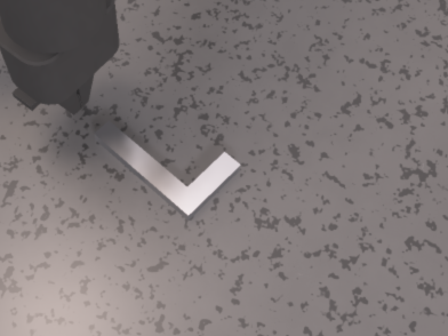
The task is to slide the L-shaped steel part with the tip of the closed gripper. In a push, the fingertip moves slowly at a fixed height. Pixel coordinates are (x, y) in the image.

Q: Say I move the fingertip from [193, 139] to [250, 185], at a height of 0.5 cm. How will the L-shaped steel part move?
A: It slides, and turns clockwise by about 25° (seen from above).

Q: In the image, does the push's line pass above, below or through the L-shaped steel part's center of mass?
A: Above it

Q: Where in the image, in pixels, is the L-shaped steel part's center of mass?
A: [166, 172]

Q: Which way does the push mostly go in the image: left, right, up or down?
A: right
